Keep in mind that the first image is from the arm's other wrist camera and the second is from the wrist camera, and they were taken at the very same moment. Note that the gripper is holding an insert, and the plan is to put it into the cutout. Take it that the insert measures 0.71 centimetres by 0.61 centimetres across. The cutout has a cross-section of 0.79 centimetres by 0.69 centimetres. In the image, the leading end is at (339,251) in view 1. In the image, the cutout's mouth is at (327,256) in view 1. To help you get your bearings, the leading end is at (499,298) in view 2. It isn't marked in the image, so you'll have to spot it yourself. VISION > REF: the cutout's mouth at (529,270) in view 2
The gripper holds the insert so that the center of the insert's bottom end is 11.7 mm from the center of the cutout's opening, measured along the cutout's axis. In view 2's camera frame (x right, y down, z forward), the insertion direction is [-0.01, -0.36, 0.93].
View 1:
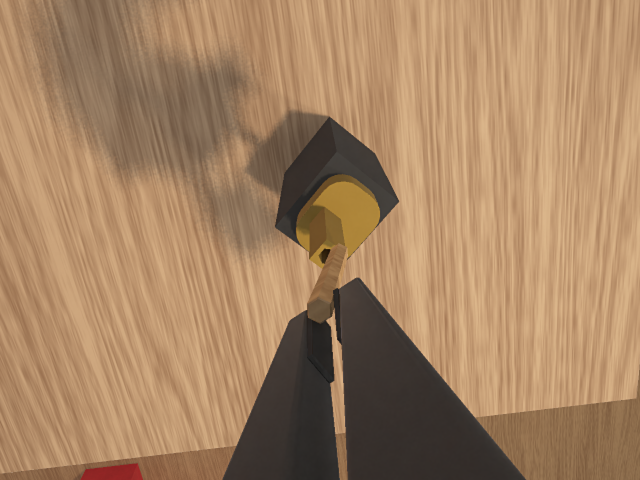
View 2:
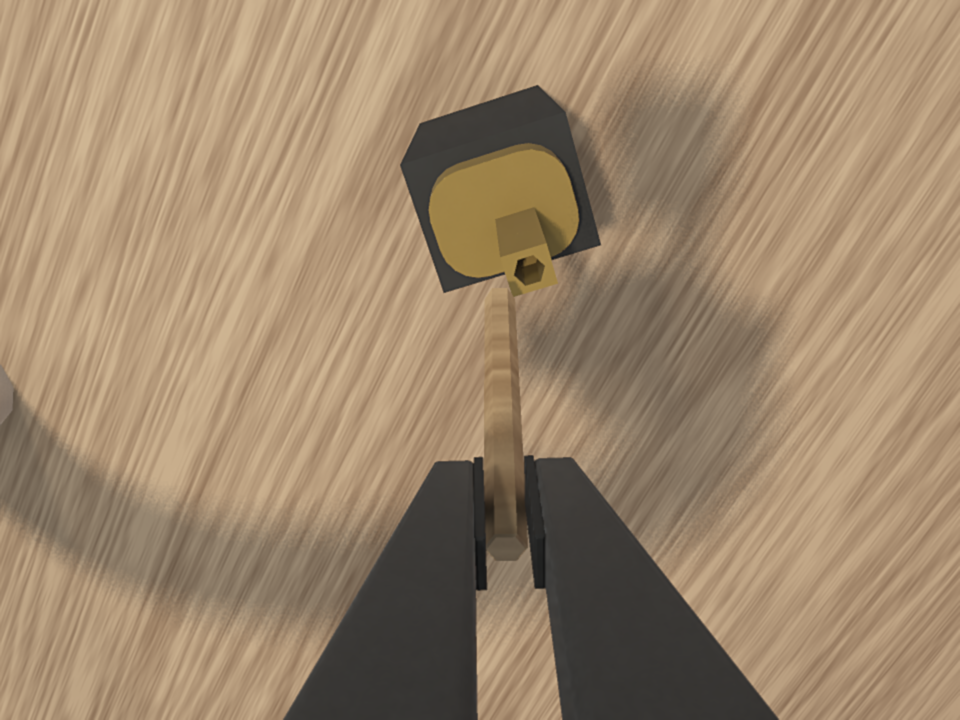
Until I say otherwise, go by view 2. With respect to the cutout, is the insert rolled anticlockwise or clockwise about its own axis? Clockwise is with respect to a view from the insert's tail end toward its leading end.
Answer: Clockwise
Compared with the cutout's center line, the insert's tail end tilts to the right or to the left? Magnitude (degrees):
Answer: Left, 3 deg
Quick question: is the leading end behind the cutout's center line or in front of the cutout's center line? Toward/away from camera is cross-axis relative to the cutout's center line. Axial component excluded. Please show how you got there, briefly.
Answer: View 2: leading end at (499,298), cutout at (529,270)
View 1: leading end at (339,251), cutout at (327,256)
Let g be the gap along the axis, d the offset away from view 2's camera, and s the offset to the right in view 2
s ≈ -8.0 mm
In view 2 it looks 4.6 mm out along the axis: 0.27 g + 0.96 d + 0.07 s = 4.6
In view 1 it looks -1.5 mm out along the axis: 0.4 g - 0.7 d + 0.59 s = -1.5
Solving: g = 11.7 mm, d = 2.1 mm
Final answer: Behind
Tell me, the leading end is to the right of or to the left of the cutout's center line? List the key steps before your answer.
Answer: Leading end at (499,298), cutout at (529,270)
Gap along the axis ≈ 11.7 mm
Pushed straight in, it lands at (498,284)
Its miss has a component of 33.0 px to the left
Scale that way ≈ 4.12 px/mm
Offset = 33.0 / 4.12 = 8.0 mm
Final answer: Left
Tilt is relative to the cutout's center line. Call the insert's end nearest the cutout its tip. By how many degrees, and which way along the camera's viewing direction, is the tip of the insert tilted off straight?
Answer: 13° toward the camera
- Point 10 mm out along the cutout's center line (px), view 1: (328,266)
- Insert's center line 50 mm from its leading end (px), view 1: (328,283)
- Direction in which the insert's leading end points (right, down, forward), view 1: [0.11, -0.16, 0.98]
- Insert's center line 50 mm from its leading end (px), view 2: (503,437)
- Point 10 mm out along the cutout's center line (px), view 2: (532,282)
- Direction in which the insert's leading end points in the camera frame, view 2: [0.01, -0.57, 0.82]
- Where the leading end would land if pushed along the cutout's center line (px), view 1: (338,240)
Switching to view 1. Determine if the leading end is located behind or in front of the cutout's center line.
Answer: In front
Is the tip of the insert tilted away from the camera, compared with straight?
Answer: Yes
